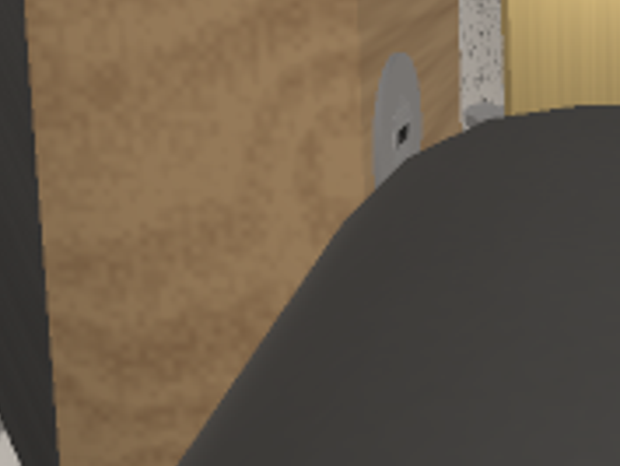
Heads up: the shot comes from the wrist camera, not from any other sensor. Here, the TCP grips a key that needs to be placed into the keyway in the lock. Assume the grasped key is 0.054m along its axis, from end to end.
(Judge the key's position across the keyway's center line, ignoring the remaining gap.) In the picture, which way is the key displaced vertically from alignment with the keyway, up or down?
Up
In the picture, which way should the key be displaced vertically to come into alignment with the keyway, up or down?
Down
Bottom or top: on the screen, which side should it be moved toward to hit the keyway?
bottom
